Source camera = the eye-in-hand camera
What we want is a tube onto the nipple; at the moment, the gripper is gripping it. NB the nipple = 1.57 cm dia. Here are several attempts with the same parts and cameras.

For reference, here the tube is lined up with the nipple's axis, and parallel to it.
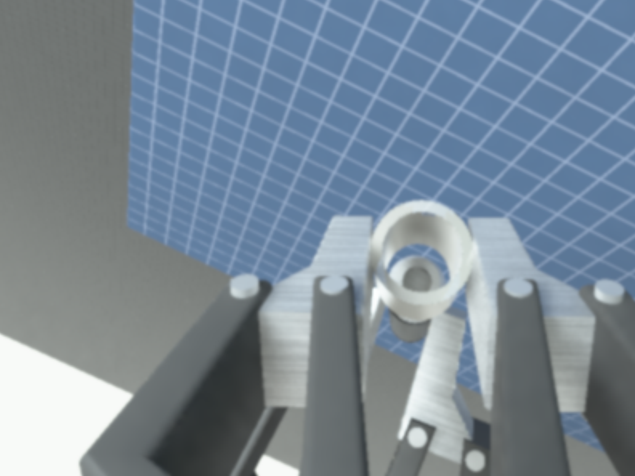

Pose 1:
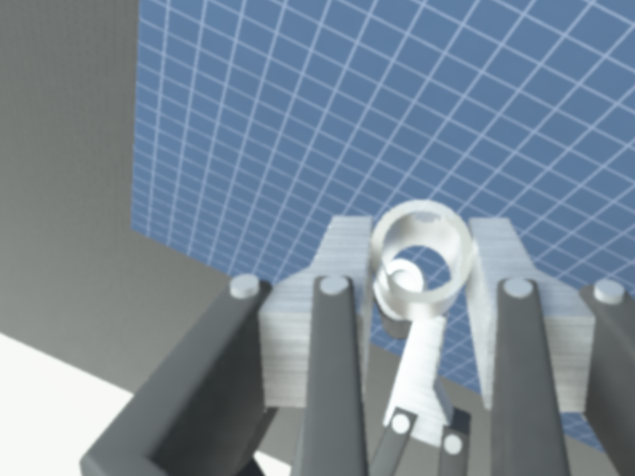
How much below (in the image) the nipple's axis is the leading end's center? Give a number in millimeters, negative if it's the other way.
2.4
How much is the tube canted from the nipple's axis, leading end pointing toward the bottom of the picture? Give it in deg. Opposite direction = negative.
0.7
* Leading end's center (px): x=418, y=277

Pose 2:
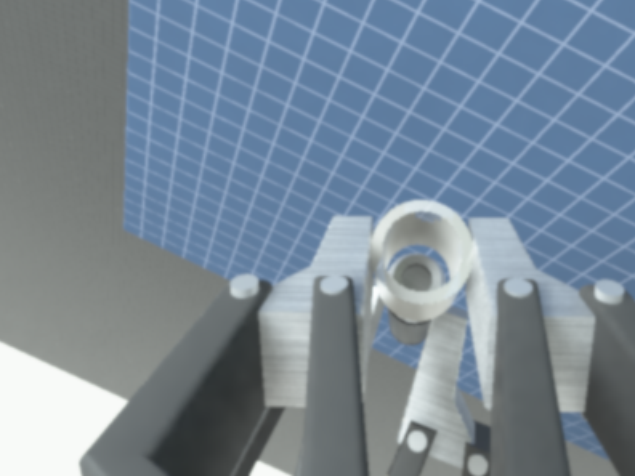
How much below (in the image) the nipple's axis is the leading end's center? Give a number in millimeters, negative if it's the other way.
0.0
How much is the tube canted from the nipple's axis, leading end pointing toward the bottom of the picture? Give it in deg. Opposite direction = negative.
0.0
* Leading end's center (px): x=417, y=277
